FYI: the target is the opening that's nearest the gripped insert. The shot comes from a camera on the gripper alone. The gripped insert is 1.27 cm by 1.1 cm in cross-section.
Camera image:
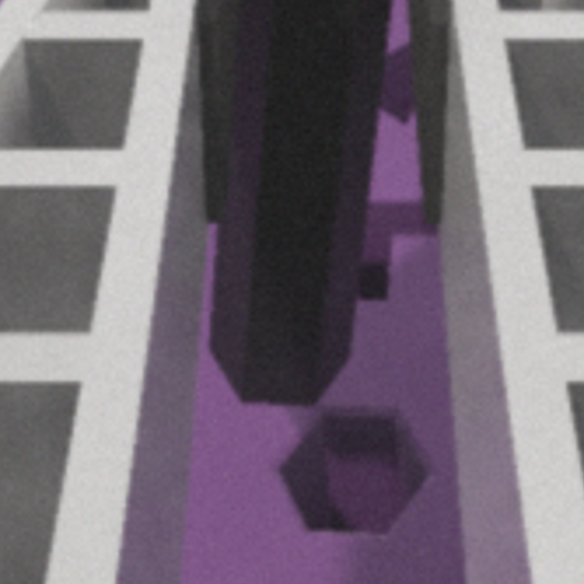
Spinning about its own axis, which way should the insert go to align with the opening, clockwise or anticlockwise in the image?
It should go clockwise.
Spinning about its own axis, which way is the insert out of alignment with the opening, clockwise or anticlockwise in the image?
It's out anticlockwise.
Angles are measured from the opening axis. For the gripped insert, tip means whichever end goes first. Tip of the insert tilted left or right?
Left
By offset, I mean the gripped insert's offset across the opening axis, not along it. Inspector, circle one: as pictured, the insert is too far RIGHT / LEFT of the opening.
Left
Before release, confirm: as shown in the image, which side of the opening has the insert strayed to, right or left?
Left
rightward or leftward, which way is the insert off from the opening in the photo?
leftward
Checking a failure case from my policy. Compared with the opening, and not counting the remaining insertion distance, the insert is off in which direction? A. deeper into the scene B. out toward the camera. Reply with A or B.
A
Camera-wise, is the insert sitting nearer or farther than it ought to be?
farther
